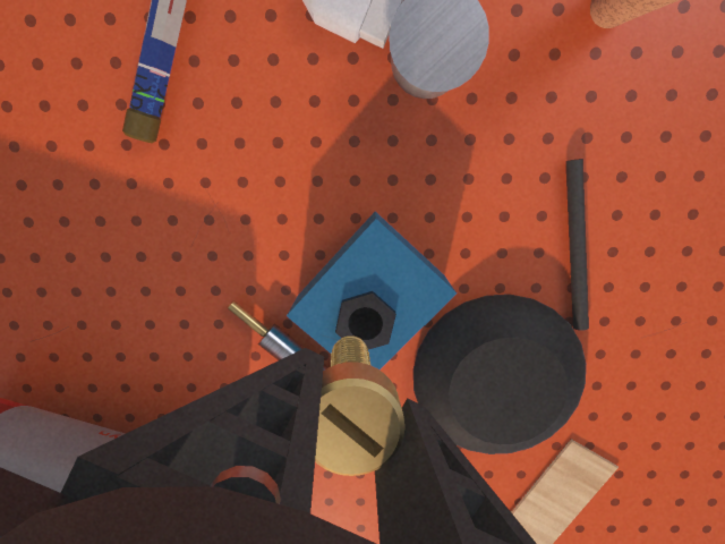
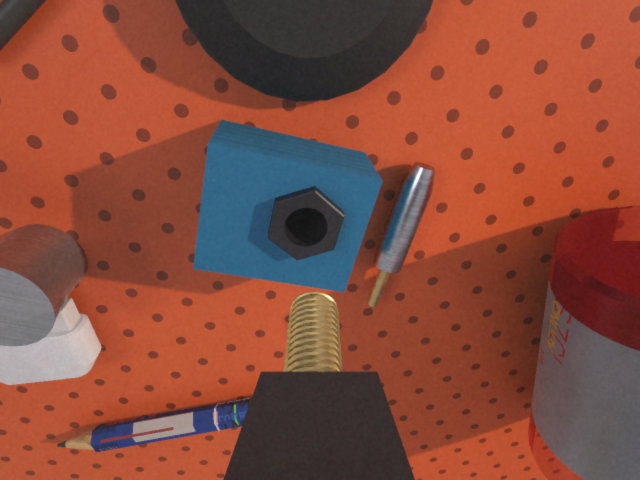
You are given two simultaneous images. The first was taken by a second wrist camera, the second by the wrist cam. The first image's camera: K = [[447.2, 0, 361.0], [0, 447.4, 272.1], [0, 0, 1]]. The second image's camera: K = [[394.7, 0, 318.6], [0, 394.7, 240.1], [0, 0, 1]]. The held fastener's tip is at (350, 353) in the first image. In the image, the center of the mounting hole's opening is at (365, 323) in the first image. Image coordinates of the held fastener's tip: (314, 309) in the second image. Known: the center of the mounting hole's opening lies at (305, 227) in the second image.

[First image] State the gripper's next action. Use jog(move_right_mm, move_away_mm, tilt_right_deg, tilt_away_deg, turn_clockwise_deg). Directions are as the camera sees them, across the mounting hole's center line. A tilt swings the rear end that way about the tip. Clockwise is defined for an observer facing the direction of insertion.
jog(3.9, 1.7, -3, 4, 0)
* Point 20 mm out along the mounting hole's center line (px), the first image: (364, 348)
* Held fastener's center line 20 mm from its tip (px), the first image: (351, 384)
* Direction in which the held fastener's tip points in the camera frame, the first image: [-0.04, -0.17, 0.98]
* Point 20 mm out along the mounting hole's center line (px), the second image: (310, 270)
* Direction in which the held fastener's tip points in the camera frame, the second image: [0.00, -0.48, 0.88]
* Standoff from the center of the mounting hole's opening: 28.0 mm
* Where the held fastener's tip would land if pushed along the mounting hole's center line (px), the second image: (306, 241)
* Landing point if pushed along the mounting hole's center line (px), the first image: (353, 318)

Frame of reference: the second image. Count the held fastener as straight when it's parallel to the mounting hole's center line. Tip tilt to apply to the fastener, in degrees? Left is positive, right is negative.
+4.6°
